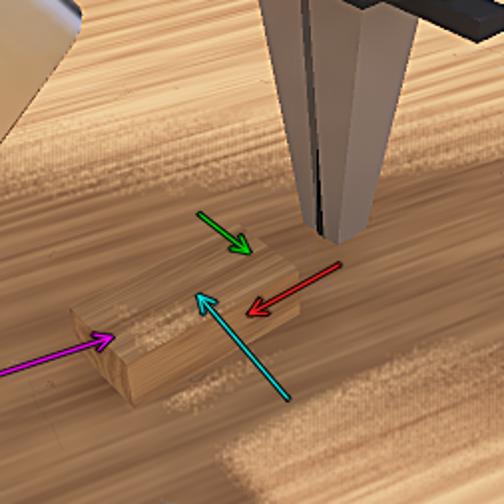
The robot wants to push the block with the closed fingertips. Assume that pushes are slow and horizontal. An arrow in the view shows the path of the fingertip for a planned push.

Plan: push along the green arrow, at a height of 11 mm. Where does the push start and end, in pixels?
From (199, 214) to (248, 252)

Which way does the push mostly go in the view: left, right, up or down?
right

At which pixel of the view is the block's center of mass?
(188, 310)

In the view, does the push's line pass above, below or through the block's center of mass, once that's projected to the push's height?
Above it

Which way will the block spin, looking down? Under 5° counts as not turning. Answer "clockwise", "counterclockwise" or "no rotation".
clockwise
